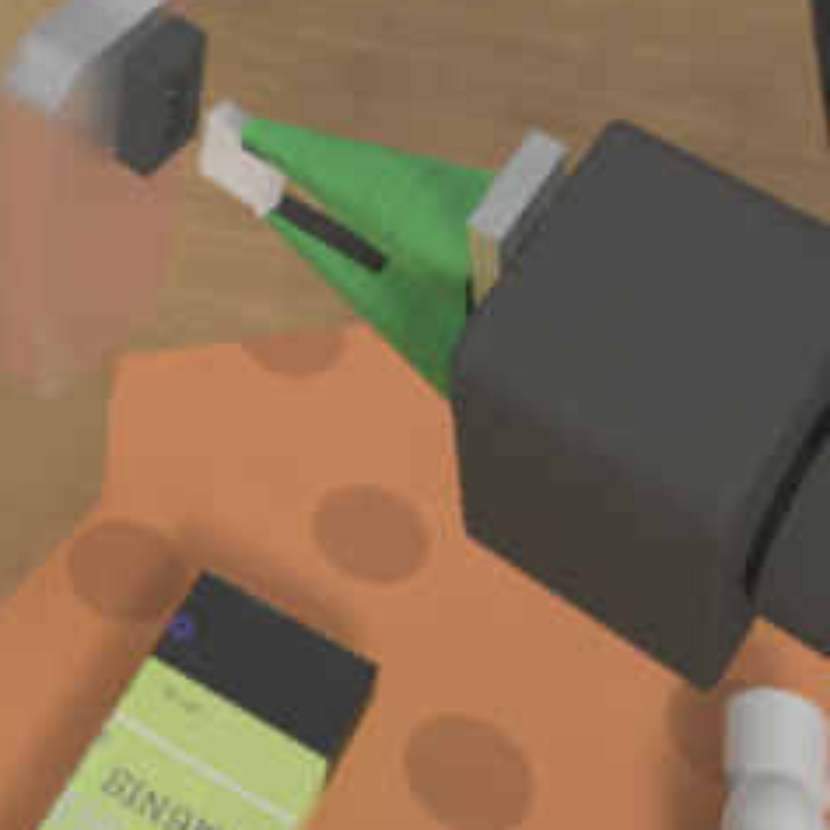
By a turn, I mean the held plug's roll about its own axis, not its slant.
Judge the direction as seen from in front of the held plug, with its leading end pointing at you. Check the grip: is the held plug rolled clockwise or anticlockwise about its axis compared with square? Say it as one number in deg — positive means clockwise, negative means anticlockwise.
-20
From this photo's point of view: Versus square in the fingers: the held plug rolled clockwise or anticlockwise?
clockwise
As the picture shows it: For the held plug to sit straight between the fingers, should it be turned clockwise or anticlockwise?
anticlockwise
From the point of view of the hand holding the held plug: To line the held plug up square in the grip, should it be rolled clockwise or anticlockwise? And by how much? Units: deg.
anticlockwise, 20°
